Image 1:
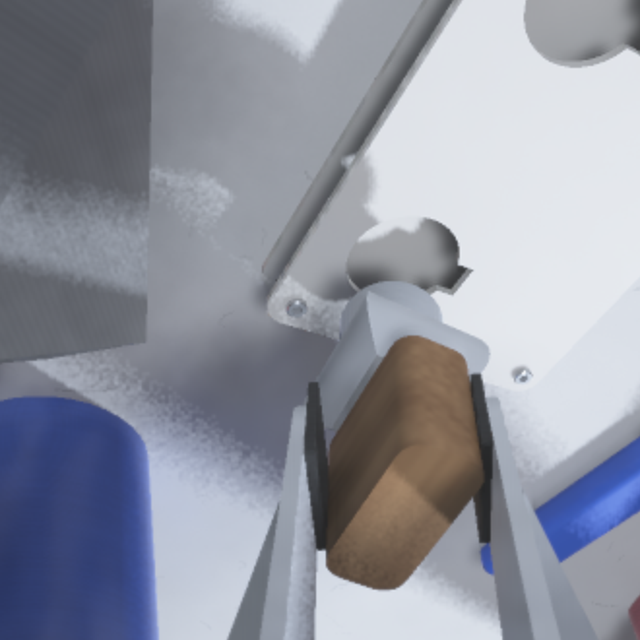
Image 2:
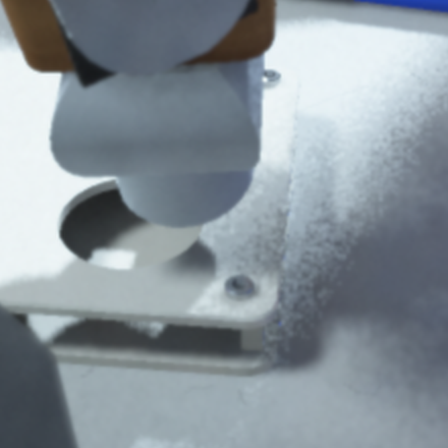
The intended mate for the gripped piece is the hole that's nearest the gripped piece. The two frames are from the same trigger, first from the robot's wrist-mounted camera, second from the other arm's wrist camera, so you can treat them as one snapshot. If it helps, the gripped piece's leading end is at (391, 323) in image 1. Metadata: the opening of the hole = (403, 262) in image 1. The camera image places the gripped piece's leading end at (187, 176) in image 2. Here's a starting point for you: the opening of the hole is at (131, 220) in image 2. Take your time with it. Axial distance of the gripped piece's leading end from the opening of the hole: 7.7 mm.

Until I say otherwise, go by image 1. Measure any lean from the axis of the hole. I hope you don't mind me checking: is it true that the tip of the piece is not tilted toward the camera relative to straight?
Yes
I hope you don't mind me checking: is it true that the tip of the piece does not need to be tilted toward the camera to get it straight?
No
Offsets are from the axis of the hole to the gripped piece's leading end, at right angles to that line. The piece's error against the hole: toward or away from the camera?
Away
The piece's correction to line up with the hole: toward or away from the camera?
Toward
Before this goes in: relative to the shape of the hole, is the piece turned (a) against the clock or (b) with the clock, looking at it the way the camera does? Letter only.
a
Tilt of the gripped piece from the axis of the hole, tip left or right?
Right
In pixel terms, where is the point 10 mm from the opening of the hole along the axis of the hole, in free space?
(413, 298)
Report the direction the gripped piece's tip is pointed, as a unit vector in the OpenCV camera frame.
[0.01, -0.62, 0.78]
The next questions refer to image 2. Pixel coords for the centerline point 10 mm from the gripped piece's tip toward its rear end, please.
(174, 126)
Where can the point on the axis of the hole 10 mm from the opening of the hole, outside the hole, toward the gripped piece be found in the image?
(125, 163)
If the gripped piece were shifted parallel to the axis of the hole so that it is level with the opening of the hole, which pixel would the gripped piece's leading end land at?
(189, 219)
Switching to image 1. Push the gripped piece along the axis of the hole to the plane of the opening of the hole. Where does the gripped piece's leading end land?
(384, 295)
